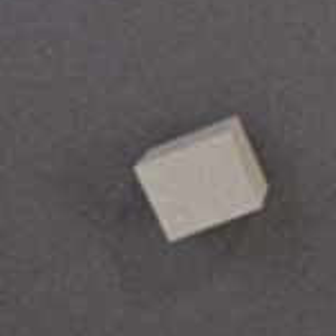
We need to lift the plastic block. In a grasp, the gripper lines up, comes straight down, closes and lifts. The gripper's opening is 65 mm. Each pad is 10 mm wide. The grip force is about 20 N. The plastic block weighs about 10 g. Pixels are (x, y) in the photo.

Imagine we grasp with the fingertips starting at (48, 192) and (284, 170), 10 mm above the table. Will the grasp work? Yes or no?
Yes
